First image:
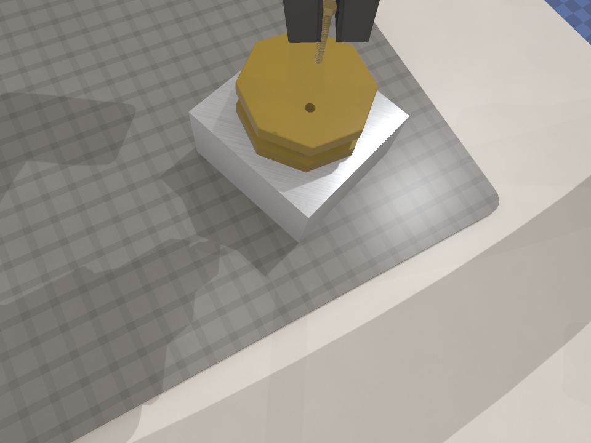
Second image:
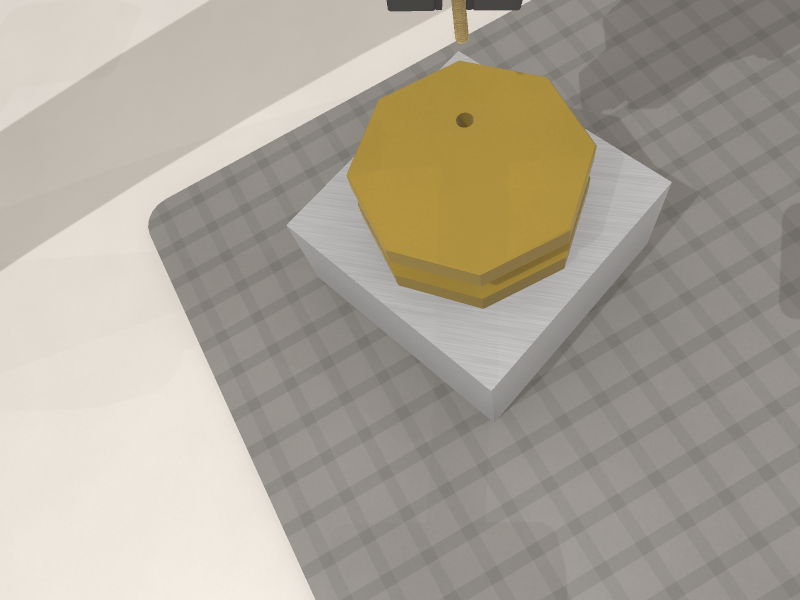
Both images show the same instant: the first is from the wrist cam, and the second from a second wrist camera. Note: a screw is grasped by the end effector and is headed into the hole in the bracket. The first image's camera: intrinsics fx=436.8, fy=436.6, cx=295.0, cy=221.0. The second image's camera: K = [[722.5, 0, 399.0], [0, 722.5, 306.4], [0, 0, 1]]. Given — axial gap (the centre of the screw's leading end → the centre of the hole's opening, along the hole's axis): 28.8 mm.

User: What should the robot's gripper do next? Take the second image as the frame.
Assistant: Swing the screw's rear end 4.2° farther from the camera, pivoting on its leading end. Shift the screw 1.1 mm left. Then guide it straight in.
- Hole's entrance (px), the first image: [310, 107]
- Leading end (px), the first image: [318, 61]
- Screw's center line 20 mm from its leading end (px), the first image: [327, 15]
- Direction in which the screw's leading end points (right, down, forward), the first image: [-0.11, 0.41, 0.91]
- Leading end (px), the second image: [462, 38]
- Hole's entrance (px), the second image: [464, 120]
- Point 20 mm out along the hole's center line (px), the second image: [459, 67]
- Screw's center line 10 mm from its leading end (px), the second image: [459, 6]
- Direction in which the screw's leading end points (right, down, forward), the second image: [0.14, 0.29, 0.95]
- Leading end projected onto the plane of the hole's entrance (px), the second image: [469, 118]
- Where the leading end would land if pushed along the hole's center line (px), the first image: [307, 108]

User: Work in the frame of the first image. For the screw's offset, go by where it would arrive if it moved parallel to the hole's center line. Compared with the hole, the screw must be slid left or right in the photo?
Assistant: Right

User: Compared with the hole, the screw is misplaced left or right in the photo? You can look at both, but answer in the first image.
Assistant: Left
